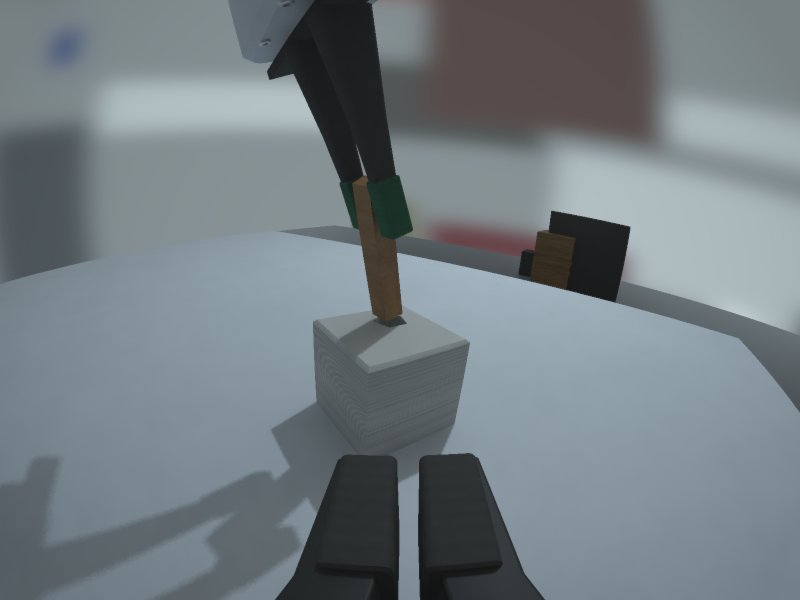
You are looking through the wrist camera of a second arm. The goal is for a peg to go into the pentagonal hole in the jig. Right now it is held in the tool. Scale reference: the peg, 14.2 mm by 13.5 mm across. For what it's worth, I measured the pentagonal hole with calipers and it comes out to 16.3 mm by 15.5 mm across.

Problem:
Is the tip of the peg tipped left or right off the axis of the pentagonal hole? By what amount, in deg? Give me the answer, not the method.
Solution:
right, 9°
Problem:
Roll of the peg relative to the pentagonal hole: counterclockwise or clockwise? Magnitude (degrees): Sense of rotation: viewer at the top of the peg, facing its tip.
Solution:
clockwise, 3°
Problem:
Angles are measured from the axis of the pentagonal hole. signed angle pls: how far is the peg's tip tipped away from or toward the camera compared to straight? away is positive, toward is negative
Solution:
+19°
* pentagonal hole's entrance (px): [390, 320]
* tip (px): [388, 311]
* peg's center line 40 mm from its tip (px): [378, 235]
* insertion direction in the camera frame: [-0.07, 0.94, 0.32]
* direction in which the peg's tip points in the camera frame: [0.08, 0.79, 0.61]
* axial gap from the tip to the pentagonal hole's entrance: 5 mm
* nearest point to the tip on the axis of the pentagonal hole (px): [390, 310]
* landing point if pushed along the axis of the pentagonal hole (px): [387, 320]
